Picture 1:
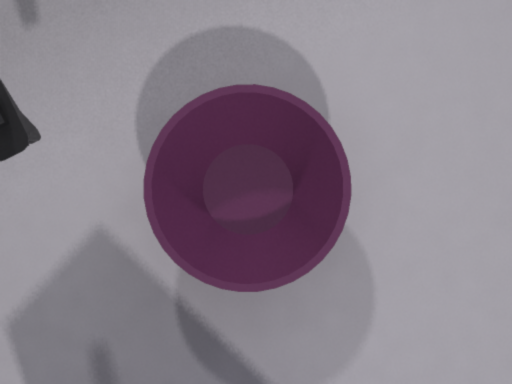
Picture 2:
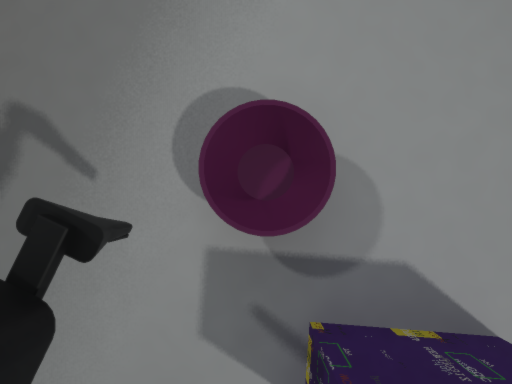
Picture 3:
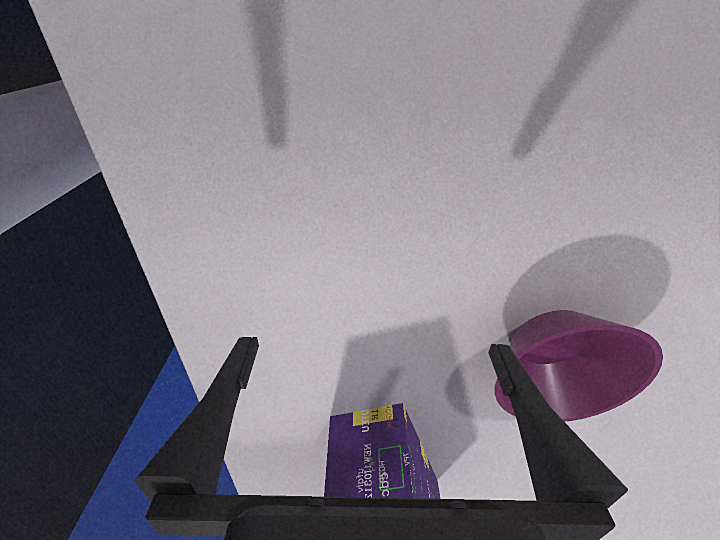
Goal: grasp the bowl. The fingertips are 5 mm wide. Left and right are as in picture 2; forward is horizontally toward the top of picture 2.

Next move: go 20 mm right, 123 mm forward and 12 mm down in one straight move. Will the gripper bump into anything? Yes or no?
No
